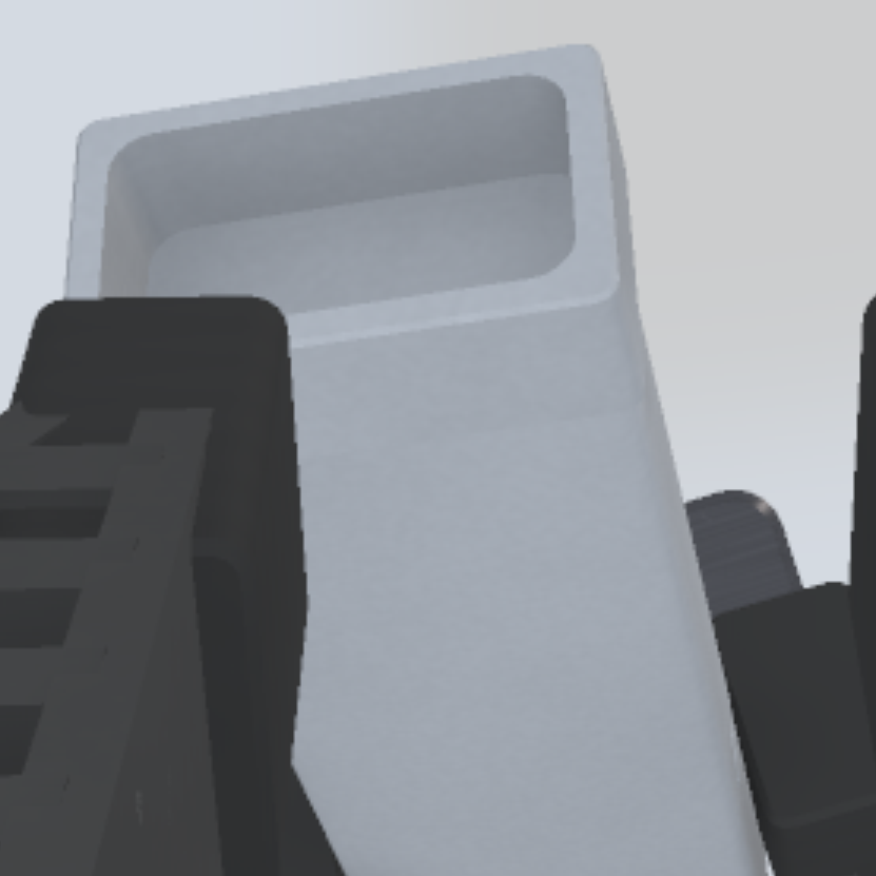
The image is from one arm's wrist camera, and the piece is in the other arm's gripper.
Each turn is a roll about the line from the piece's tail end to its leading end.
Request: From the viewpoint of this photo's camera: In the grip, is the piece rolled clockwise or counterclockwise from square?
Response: clockwise

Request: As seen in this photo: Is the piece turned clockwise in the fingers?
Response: yes

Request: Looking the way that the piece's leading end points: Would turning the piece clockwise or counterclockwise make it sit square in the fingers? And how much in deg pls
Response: 10° clockwise

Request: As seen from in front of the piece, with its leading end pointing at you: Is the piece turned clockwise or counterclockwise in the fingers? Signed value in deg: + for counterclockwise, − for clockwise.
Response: -10
